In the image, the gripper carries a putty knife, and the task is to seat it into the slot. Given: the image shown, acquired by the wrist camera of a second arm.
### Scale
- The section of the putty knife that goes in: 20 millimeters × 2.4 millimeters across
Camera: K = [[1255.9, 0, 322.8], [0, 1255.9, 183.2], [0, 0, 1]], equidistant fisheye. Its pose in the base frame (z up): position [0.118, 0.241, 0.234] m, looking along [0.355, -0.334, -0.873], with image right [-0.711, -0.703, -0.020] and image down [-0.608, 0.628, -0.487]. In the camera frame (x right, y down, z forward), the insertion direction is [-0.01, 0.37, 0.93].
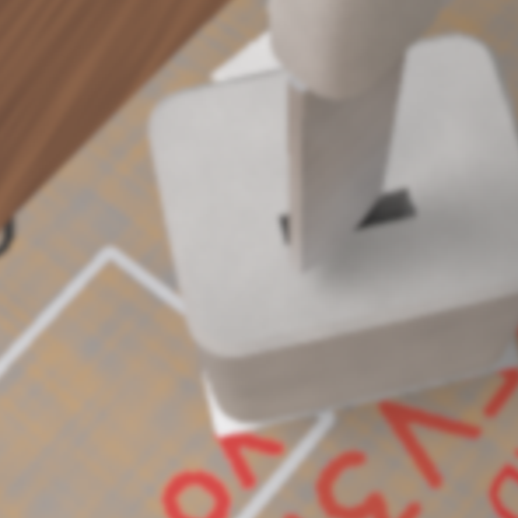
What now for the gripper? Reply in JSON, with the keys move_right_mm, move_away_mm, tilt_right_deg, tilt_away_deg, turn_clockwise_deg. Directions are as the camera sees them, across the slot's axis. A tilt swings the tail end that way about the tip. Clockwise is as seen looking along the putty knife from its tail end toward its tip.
{"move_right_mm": 1.8, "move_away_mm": 5.8, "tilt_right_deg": -1, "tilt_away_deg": 0, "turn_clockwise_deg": 34}
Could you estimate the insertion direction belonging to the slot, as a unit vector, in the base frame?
[0.11, -0.07, -0.99]
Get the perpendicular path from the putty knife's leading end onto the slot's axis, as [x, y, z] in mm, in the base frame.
[2.4, -5.6, 0.6]
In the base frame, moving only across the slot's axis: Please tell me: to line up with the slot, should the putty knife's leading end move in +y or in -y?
-y
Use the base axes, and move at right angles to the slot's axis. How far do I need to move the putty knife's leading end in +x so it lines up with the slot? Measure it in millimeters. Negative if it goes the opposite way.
2.4
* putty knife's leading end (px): (335, 244)
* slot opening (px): (348, 215)
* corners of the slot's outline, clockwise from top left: (279, 215), (408, 187), (416, 215), (286, 244)
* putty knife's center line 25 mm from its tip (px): (340, 190)
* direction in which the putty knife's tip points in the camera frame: [-0.02, 0.37, 0.93]
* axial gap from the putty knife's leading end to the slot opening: 1.0 mm
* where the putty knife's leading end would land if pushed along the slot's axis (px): (335, 246)
